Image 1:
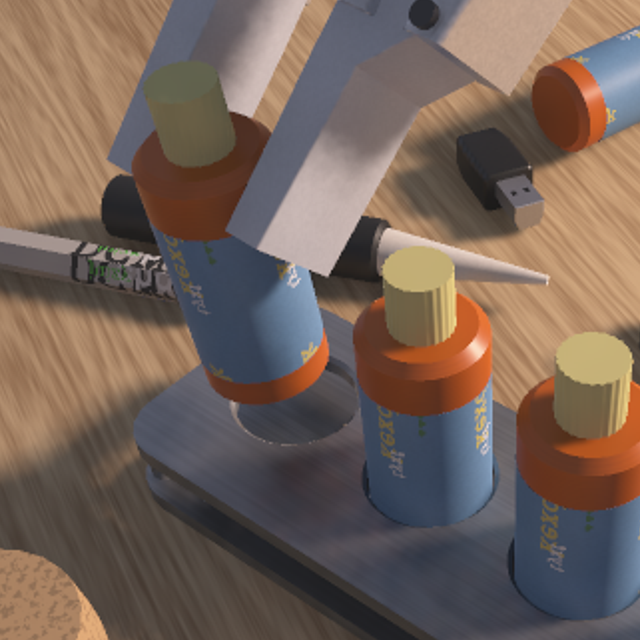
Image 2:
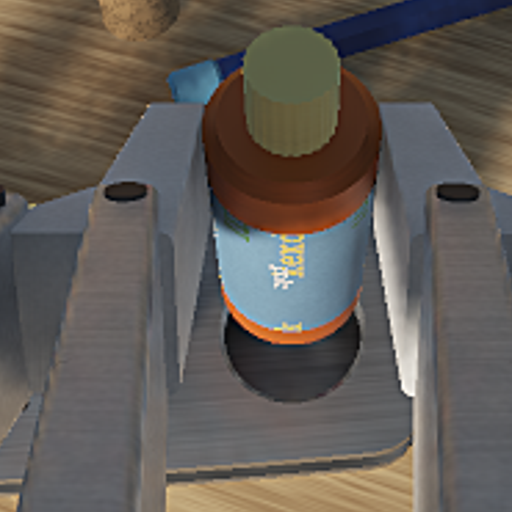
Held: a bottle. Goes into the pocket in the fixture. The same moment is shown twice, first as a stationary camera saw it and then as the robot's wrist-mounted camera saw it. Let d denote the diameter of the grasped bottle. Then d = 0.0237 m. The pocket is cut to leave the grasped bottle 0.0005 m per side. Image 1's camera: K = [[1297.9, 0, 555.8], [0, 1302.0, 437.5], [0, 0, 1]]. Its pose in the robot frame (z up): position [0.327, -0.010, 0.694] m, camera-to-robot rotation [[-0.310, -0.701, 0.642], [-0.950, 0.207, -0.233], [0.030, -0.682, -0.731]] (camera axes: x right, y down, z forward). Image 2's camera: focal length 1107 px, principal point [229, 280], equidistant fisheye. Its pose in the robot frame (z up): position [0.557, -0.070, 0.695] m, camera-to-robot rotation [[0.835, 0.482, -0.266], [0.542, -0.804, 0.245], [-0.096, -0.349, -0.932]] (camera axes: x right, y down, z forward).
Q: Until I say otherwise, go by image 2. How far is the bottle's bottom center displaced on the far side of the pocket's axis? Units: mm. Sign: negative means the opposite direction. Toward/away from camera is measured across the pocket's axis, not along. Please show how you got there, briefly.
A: Image 2: bottom at [291, 284], pocket at [292, 332]
Image 1: bottom at [269, 366], pocket at [296, 396]
Let g be the gap along the axis, d the offset away from image 2's camera, and s the offset to the right in image 2
s ≈ 1.0 mm
In image 2 it looks 8.1 mm out along the axis: 0.31 g + 0.95 d - 0.01 s = 8.1
In image 1 it looks 6.5 mm out along the axis: 0.71 g - 0.48 d + 0.51 s = 6.5
Solving: g = 11.6 mm, d = 4.7 mm
=> 4.7

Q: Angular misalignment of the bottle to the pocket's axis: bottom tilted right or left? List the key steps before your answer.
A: Bottom at [291, 284]
50 mm back along its center line: [291, 126]
If it were straight, that would be at [274, 152]
The difference has a component of 20.6 px right
At about 7.68 px/mm, that's 20.6 / 7.68 = 2.7 mm
Its rear end leans asin(2.7 / 50) = 3° that way, so its bottom points left
=> Left

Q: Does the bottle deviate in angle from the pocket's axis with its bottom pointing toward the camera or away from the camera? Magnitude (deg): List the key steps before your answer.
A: If it were straight, the bottle would be seen about 20° from end-on
It's seen about 25° from end-on
Its rear end leans 25 - 20 = 5° away from the camera, so its bottom points toward the camera
=> Toward, 5°

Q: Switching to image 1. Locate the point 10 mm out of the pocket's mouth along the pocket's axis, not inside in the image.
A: [290, 360]

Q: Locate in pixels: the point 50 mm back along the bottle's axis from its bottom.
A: [203, 154]

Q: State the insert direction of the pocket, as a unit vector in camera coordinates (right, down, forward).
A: [-0.03, 0.68, 0.73]

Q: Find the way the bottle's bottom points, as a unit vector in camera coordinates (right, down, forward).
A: [0.05, 0.66, 0.75]

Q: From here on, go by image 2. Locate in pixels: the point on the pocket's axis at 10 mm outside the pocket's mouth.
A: [289, 314]

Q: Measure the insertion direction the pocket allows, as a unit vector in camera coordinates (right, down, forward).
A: [0.10, 0.35, 0.93]

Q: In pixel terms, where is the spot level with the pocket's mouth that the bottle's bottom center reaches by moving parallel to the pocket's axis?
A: [294, 306]

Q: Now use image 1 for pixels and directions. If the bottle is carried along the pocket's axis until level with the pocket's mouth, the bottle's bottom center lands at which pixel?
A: [277, 408]
